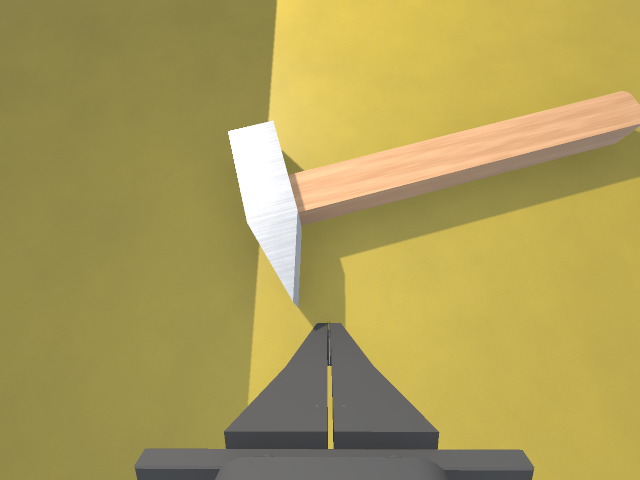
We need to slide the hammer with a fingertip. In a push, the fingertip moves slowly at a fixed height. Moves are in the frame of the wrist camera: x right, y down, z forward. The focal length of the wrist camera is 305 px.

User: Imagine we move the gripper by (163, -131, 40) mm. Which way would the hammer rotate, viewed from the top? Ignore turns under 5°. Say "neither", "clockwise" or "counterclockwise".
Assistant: counterclockwise
